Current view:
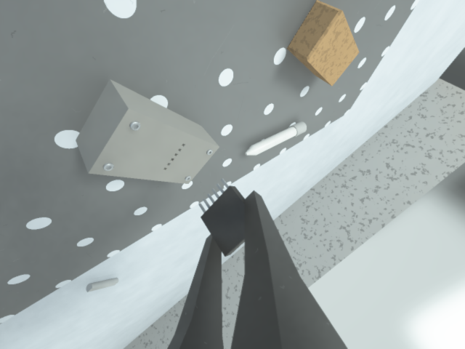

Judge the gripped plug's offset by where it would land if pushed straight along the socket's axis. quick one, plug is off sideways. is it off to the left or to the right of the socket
to the right
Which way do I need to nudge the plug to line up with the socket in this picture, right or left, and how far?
Left, 5.1 mm
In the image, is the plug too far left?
No
